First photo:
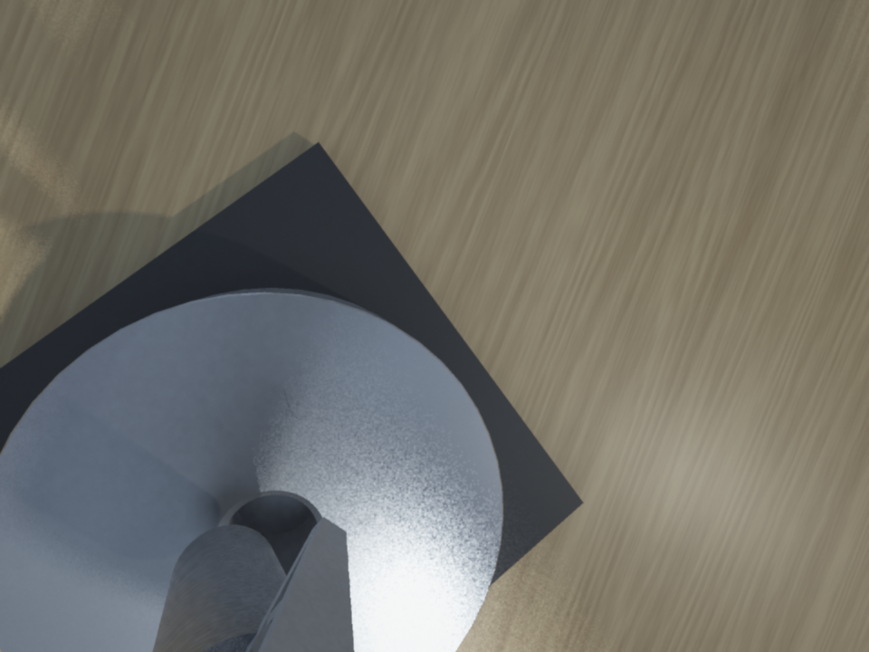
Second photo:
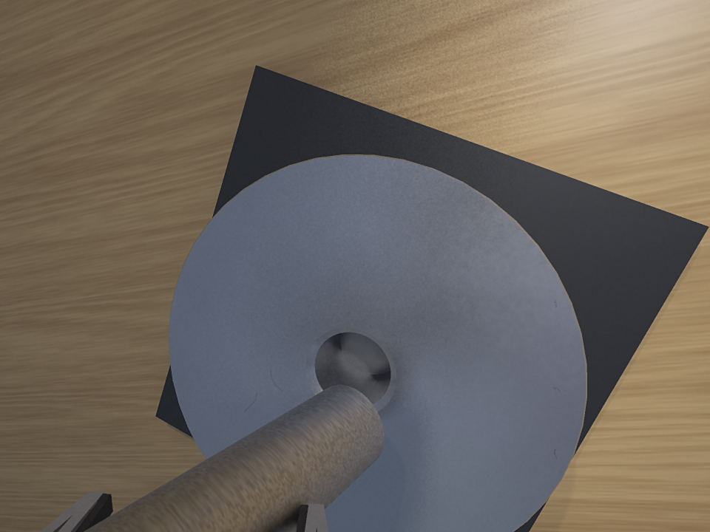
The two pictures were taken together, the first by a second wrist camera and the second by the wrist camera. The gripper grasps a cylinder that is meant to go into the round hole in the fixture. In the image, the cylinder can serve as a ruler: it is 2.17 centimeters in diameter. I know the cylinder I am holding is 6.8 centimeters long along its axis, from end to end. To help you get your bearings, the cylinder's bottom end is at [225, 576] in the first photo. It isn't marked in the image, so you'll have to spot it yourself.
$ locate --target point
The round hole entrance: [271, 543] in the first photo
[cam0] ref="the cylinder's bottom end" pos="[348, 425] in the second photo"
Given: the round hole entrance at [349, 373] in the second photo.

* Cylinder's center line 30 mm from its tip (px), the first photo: [230, 623]
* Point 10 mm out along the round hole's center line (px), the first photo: [268, 564]
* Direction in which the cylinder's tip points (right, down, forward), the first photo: [-0.39, 0.17, 0.90]
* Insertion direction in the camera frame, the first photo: [-0.24, -0.11, 0.96]
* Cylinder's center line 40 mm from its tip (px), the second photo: [222, 520]
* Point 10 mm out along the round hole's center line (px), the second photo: [339, 387]
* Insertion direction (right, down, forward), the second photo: [0.27, -0.15, 0.95]
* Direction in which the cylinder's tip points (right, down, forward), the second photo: [0.56, -0.13, 0.81]
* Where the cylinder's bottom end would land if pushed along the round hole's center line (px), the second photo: [362, 400]
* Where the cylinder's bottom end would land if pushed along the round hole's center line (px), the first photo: [234, 543]
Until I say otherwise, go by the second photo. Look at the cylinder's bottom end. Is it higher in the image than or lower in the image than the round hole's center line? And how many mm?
Lower, 8.0 mm
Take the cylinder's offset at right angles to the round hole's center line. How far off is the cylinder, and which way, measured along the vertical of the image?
8.0 mm toward the bottom
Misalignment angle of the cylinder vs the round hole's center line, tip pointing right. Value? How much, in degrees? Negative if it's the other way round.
19
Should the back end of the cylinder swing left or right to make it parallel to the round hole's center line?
Right
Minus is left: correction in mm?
-3.8 mm
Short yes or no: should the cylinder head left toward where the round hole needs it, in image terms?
Yes
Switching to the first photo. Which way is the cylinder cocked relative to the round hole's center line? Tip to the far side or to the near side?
Far side
